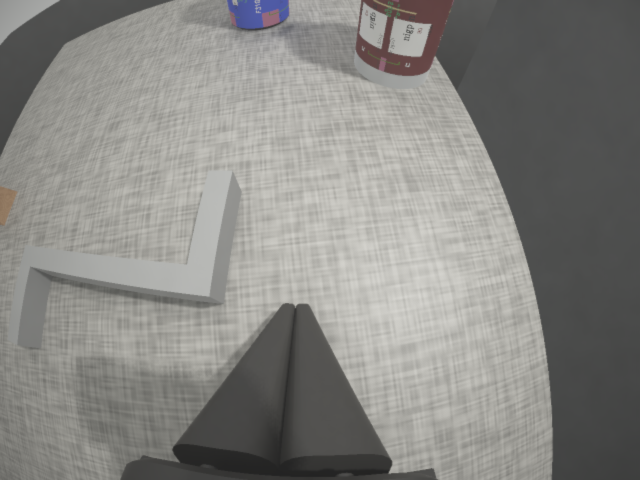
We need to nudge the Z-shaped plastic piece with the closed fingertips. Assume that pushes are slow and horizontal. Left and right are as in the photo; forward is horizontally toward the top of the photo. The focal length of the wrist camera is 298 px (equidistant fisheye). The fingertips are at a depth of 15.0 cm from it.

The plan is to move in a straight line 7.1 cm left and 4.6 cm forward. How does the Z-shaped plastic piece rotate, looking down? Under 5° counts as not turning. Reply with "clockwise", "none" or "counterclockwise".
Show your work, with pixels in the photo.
The push goes from (296, 315) to (180, 231).
In the photo, it goes mostly left.
The center of mass is at (103, 271).
The push's line passes above the center of mass.
Pushing left, above the center of mass, turns it counterclockwise.
Answer: counterclockwise

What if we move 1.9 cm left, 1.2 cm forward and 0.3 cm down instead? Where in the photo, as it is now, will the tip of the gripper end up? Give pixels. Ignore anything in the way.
(262, 292)

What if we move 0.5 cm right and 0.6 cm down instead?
(305, 316)
